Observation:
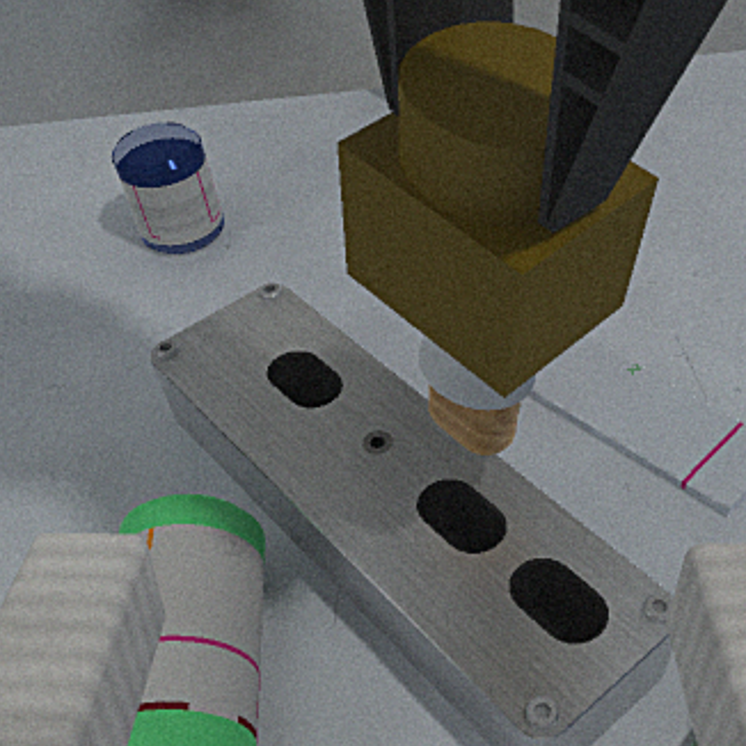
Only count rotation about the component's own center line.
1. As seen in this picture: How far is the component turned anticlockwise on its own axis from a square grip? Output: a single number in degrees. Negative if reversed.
3
